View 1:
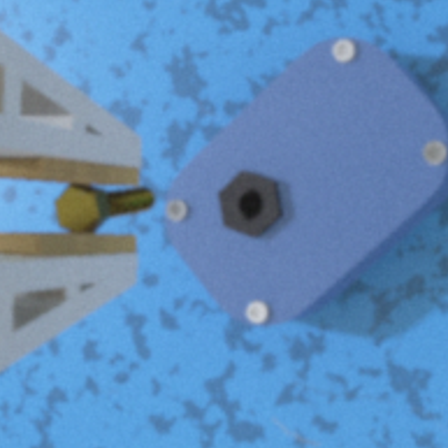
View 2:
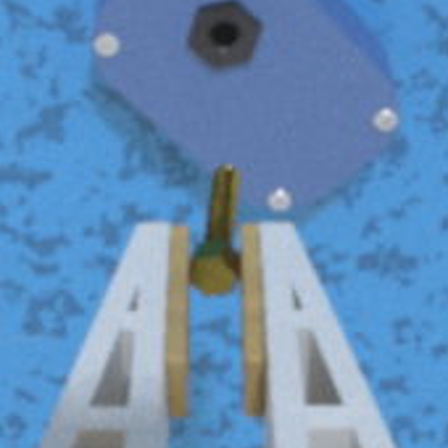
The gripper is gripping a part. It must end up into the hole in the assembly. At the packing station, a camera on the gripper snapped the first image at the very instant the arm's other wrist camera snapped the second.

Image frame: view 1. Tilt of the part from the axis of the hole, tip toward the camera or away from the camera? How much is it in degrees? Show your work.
Tip at (143, 199)
20 mm back along its center line: (84, 208)
If it were straight, that would be at (80, 195)
The difference has a component of 4.1 px toward the camera
At about 6.51 px/mm, that's 4.1 / 6.51 = 0.6 mm
Its tail end leans asin(0.6 / 20) = 2° that way, so its tip points away from the camera
Final answer: Away, 2°
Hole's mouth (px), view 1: (248, 204)
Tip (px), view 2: (227, 175)
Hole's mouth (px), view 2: (224, 37)
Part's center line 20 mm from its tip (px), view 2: (215, 265)
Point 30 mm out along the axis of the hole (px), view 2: (226, 127)
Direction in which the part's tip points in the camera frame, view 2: [0.09, -0.64, 0.76]
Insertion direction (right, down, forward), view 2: [0.00, -0.62, 0.78]
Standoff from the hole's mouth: 44.2 mm
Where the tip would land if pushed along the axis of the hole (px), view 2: (223, 33)
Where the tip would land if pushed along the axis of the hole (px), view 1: (244, 204)
